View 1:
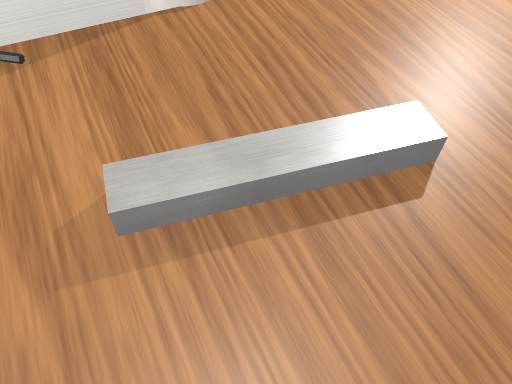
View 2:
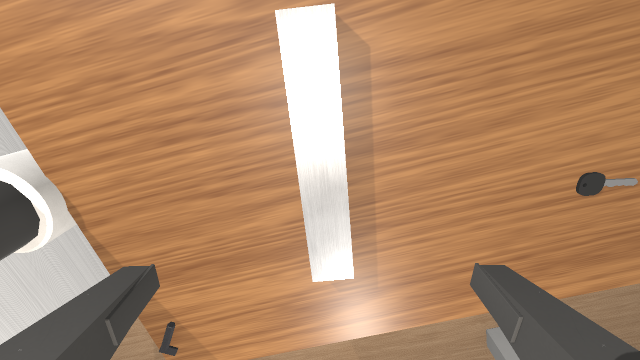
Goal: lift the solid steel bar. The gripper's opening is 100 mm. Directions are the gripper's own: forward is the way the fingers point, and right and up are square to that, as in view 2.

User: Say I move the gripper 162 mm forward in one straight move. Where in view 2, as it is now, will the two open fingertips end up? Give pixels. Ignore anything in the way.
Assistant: (257, 145) and (374, 145)

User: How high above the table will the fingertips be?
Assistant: 13 mm

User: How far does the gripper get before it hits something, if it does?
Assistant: All the way

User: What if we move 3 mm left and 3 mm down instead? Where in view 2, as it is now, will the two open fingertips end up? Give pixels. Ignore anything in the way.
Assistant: (149, 282) and (460, 280)

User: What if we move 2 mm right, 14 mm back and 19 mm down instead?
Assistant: (154, 357) and (491, 355)

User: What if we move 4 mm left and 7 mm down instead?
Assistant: (151, 291) and (457, 290)

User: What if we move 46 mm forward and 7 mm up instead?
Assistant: (207, 194) and (424, 194)

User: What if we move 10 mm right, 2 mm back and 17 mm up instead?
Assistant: (178, 232) and (521, 232)

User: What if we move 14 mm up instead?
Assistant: (147, 235) and (481, 235)

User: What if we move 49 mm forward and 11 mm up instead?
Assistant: (209, 184) and (423, 184)
